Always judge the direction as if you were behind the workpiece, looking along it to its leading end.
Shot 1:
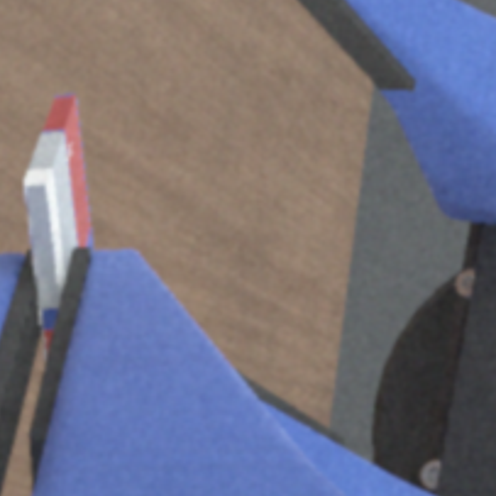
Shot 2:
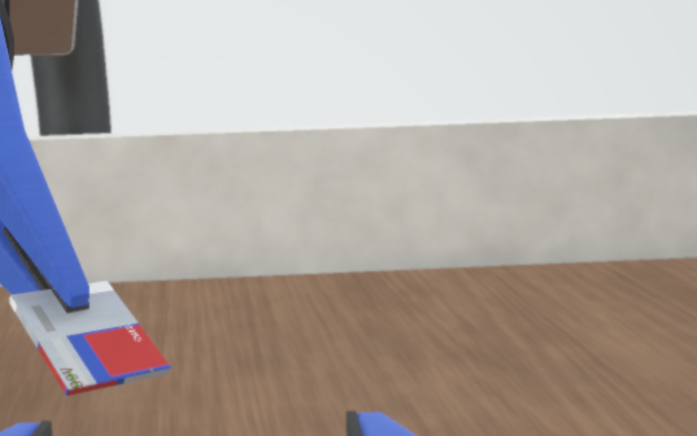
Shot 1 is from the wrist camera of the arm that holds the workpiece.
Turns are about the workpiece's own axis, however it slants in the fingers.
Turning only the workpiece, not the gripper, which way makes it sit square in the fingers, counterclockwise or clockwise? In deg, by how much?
clockwise, 3 degrees
